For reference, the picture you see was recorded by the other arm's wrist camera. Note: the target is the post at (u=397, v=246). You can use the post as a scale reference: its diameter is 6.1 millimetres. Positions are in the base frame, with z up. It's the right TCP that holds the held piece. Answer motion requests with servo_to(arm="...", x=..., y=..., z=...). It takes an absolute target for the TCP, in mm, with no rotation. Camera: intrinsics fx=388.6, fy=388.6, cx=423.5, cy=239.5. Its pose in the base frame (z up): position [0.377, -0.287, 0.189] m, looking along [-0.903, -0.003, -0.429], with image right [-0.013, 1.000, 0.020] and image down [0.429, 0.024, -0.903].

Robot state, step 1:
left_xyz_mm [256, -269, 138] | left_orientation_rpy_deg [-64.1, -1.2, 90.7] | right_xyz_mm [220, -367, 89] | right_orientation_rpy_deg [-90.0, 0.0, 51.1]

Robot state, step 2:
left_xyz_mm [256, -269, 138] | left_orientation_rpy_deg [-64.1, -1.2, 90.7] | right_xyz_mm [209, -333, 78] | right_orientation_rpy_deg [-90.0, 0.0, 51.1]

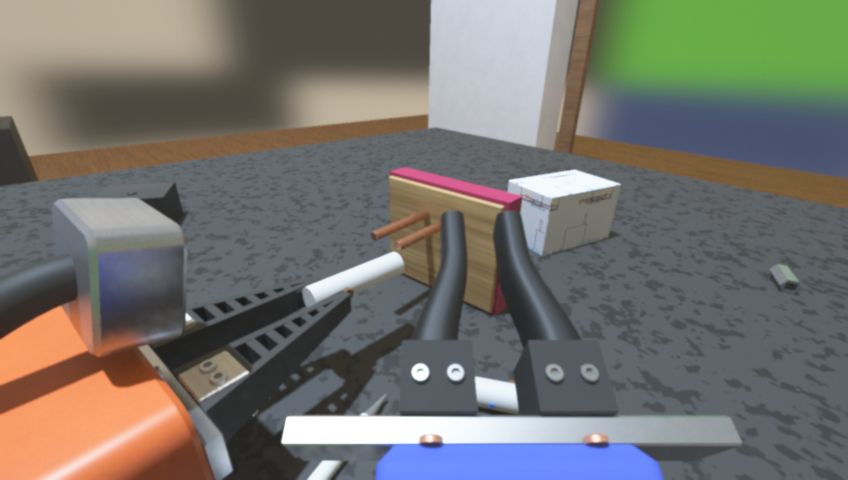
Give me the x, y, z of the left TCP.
[256, -269, 138]
